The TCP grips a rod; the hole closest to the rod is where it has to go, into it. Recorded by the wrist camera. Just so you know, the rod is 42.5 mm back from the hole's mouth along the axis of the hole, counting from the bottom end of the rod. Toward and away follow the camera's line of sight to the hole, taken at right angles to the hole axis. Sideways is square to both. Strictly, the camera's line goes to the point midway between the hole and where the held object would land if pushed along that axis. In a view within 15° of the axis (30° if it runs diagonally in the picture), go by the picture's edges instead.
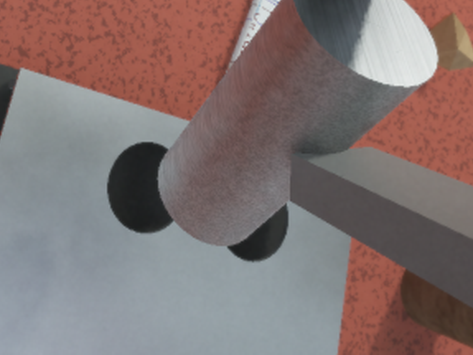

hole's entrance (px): (147, 187)
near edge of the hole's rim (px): (108, 176)
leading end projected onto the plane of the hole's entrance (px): (138, 172)
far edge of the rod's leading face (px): (257, 200)
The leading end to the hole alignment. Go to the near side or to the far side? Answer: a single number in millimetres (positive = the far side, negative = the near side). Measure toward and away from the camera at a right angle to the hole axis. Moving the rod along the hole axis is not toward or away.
4.1
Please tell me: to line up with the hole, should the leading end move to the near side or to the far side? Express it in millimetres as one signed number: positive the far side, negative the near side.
4.1
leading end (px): (208, 190)
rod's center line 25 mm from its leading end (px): (252, 142)
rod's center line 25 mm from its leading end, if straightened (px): (268, 206)
